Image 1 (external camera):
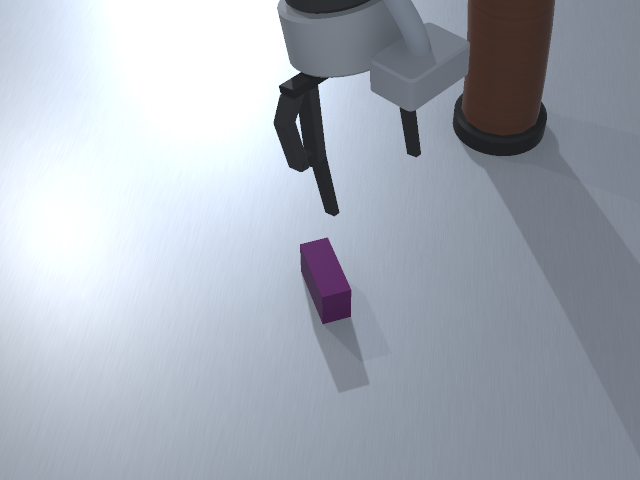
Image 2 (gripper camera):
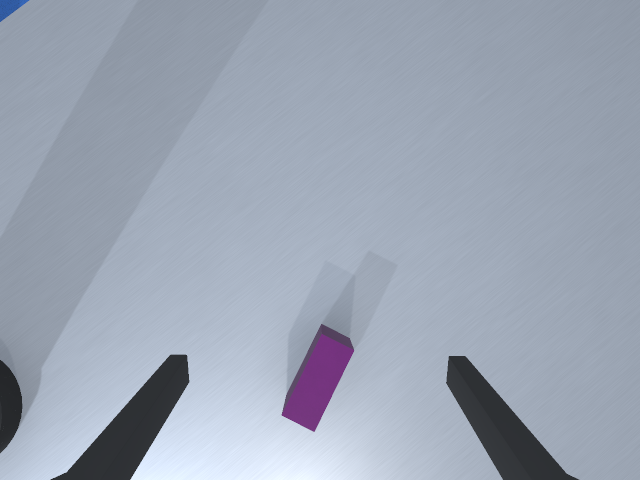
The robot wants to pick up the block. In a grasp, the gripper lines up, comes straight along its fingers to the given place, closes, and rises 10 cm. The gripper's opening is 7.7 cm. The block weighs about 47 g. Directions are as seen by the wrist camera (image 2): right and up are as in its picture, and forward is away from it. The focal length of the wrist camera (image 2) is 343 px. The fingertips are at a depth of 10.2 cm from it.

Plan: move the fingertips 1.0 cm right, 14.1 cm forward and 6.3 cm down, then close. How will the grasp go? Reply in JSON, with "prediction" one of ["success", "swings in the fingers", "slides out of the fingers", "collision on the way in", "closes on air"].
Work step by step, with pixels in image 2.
Open fingertips: (279, 383) and (387, 383)
Their height above the table: 2.2 cm
Way in: clear.
The fingers overlap it by 1.5 cm from their tips.
Width at the pads: 2.6 cm
Once gripped, the pads press on it about 10° from head-on.
Weight: about 47 g
Center of mass: (318, 373)
The pads can hold that.
Answer: {"prediction": "success"}

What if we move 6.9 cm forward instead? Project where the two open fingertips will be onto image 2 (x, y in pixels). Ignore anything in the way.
(241, 316) and (395, 317)

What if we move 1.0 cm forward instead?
(199, 357) and (436, 358)
